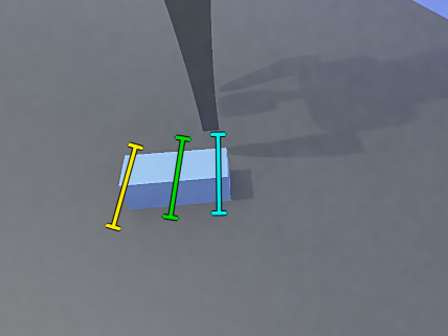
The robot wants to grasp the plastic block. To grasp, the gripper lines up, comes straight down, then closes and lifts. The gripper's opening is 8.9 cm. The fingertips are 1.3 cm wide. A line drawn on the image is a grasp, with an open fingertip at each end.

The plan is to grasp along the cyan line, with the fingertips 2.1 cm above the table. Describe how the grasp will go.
It's held firmly, and lifts cleanly.
